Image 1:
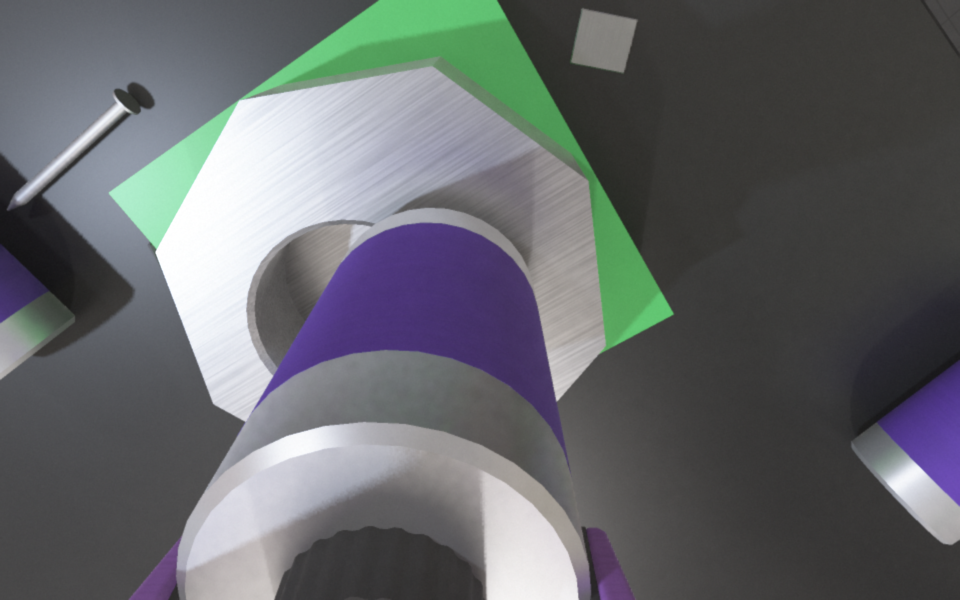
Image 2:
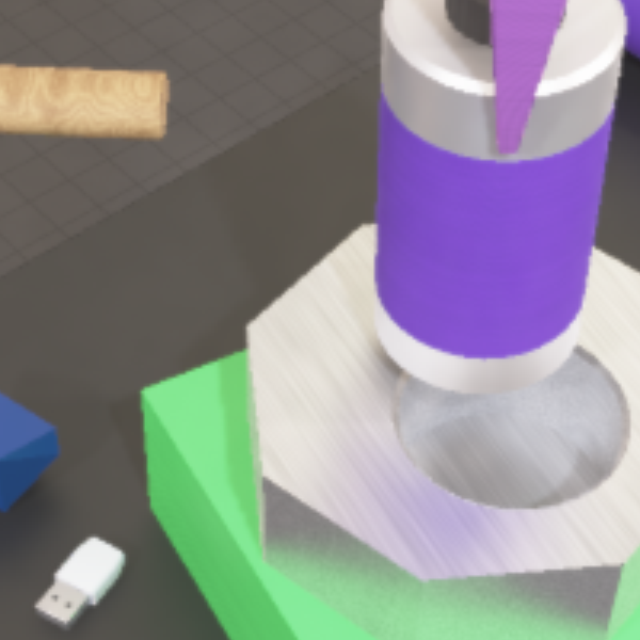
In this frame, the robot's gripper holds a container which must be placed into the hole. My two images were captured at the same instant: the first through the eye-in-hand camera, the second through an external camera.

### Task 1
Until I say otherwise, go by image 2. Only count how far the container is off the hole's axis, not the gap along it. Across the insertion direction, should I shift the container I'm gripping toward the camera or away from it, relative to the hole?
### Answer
I should shift it toward the camera.
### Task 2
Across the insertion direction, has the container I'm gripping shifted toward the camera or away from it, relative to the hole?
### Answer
It has shifted away from the camera.
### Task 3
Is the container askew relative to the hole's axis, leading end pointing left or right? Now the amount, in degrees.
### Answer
1 deg right
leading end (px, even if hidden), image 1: (434, 304)
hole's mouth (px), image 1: (354, 323)
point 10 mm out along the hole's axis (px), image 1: (348, 337)
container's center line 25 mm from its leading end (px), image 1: (428, 340)
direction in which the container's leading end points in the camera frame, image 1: [0.00, -0.38, 0.93]
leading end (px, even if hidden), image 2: (476, 319)
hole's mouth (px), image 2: (511, 413)
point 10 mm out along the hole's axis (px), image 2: (515, 391)
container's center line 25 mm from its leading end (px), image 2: (482, 259)
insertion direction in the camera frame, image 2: [-0.06, 0.66, 0.75]
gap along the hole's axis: 9.8 mm
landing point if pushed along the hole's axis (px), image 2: (473, 341)
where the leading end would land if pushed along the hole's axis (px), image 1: (436, 291)
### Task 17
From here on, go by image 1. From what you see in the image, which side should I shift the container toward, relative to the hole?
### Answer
The left
